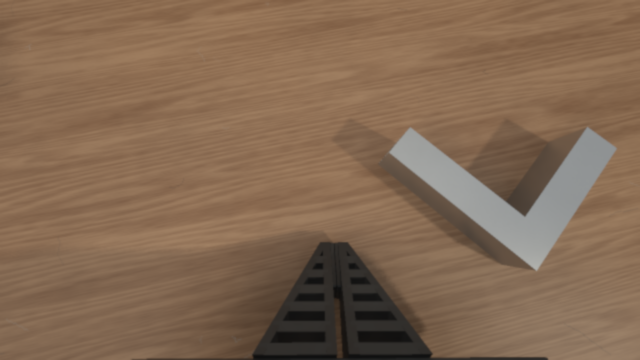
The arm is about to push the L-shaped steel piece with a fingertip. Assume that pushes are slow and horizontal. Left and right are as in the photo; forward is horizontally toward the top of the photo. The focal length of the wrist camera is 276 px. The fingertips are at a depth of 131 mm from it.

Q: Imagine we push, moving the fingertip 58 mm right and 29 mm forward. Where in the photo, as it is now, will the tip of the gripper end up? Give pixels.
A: (449, 189)

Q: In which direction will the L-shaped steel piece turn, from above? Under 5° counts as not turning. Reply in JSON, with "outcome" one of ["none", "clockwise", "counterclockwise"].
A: {"outcome": "clockwise"}
